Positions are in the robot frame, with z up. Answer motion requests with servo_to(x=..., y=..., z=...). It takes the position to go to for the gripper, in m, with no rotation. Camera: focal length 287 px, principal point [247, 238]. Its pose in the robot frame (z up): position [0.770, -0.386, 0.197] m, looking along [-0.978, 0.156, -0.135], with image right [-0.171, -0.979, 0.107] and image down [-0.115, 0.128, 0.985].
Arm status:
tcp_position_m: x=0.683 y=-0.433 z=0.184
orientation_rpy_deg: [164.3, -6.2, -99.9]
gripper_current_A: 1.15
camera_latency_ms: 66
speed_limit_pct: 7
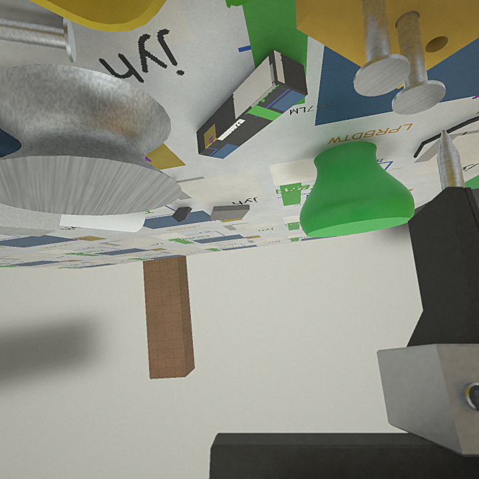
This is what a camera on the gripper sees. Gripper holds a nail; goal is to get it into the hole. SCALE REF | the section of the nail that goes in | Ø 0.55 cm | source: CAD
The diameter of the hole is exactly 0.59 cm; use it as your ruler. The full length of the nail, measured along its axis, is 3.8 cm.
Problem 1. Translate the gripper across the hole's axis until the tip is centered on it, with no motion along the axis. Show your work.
Now at x=0.683 y=-0.433 z=0.184
Move by x=0.004 y=0.000 z=0.000
x: 0.683 + 0.004 = 0.687
y: -0.433 + 0.000 = -0.433
z: 0.184 + 0.000 = 0.184
Final answer: servo_to(x=0.687, y=-0.433, z=0.184)
